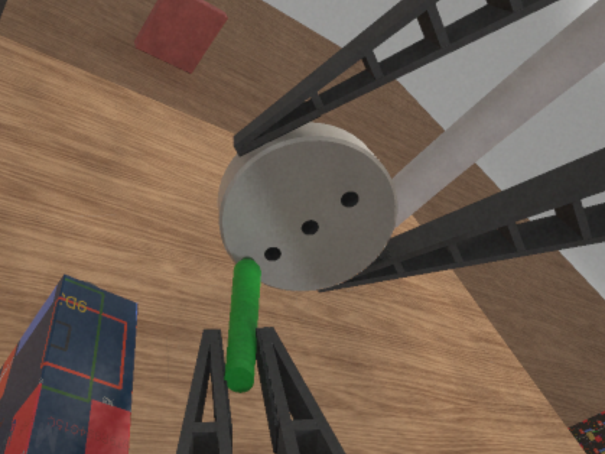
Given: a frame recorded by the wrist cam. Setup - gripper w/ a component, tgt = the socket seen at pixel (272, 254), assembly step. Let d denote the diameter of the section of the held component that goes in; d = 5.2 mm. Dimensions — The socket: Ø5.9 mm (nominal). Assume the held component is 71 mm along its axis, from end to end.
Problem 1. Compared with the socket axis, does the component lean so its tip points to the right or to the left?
Right
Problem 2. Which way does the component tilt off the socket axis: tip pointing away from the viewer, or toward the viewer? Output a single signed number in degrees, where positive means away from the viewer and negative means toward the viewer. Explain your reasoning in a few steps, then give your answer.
Tip at (247, 263)
50 mm back along its center line: (242, 333)
If it were straight, that would be at (263, 362)
The difference has a component of 28.9 px toward the viewer
At about 2.93 px/mm, that's 28.9 / 2.93 = 9.9 mm
Its tail end leans asin(9.9 / 50) = 11° that way, so its tip points away from the viewer
So: 11
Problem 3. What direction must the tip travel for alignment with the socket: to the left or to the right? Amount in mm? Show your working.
Tip at (247, 263), socket at (272, 254)
Gap along the axis ≈ 0.7 mm
Pushed straight in, it lands at (247, 262)
Its miss has a component of 26.2 px to the left
Scale that way ≈ 2.85 px/mm
Offset = 26.2 / 2.85 = 9.2 mm
So: Right, 9.2 mm
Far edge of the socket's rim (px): (274, 261)
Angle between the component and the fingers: 17°
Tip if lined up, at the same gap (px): (273, 255)
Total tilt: 12°
